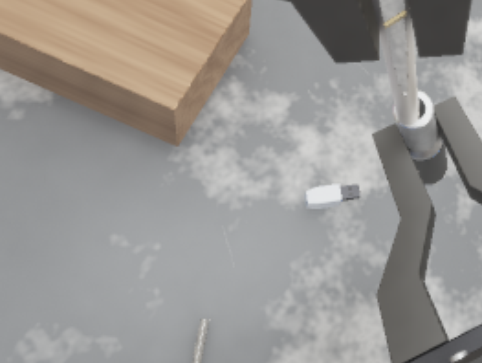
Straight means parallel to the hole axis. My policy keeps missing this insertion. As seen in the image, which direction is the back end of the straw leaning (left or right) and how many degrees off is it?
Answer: Right, 2 degrees

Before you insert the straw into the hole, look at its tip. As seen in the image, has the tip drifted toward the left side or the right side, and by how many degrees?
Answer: The left side, 2 degrees

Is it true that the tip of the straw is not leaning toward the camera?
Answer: Yes

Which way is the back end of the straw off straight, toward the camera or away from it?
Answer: Toward the camera, by 3°.

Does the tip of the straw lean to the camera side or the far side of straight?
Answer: It leans to the far side, by 3°.

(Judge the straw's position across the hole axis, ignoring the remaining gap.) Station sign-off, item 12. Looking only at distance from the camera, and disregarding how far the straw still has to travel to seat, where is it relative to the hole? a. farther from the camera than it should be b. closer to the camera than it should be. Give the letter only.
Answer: b

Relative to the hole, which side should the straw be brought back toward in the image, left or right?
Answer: Right
